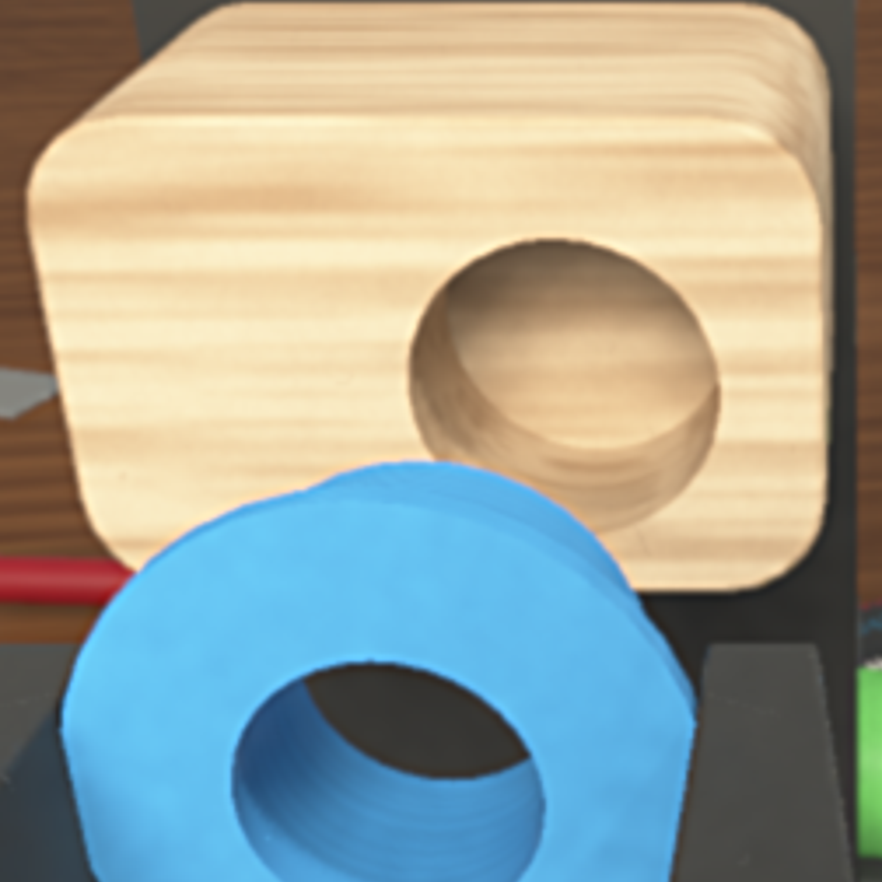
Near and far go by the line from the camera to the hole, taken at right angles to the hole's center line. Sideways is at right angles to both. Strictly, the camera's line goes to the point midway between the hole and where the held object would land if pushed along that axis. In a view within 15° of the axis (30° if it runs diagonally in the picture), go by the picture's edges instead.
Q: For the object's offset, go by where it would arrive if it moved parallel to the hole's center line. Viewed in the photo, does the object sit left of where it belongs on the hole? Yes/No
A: Yes
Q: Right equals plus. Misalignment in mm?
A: -2.2 mm
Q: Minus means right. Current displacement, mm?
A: 2.2 mm
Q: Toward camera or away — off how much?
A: 6.2 mm toward the camera.
